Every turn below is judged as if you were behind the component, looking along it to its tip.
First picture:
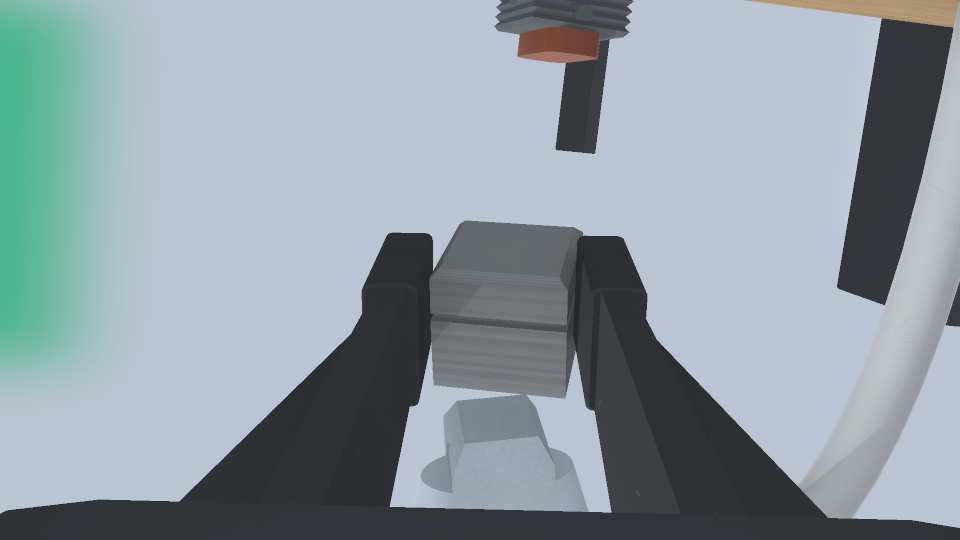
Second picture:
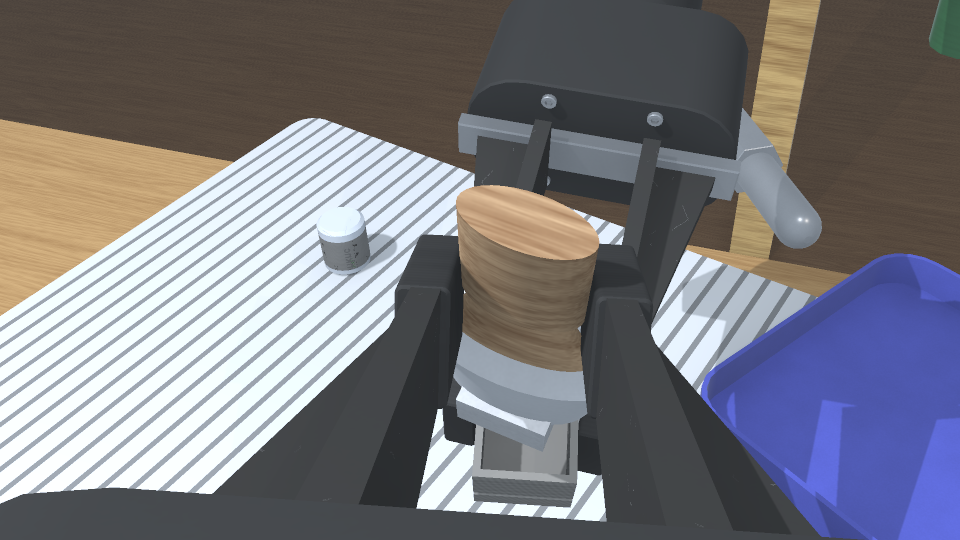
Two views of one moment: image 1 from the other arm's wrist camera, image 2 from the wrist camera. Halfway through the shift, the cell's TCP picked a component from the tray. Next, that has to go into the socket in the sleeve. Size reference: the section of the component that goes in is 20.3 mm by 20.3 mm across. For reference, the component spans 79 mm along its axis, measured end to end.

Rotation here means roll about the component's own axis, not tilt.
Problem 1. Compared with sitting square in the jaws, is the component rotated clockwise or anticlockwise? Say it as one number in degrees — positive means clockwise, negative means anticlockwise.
+19
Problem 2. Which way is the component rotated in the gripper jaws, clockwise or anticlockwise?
clockwise
